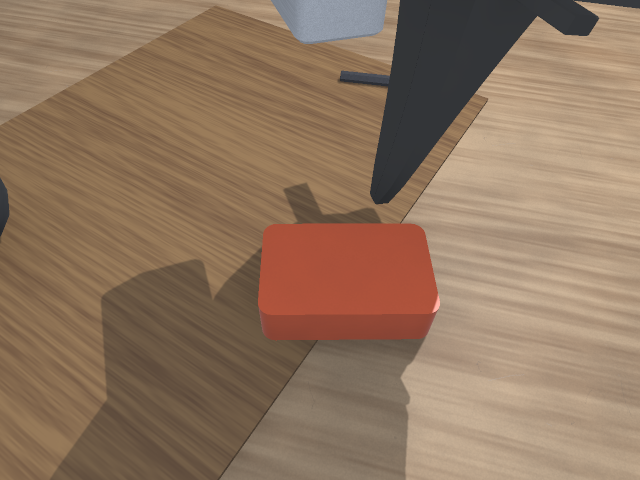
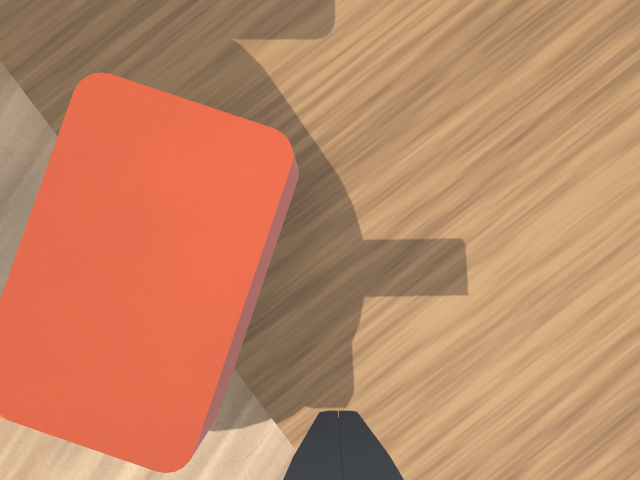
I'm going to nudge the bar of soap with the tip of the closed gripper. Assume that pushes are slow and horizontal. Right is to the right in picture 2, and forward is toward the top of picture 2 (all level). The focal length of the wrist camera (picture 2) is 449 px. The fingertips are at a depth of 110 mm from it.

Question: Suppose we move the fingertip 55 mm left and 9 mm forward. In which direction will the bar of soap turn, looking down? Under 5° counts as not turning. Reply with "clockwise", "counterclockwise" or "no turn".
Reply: clockwise
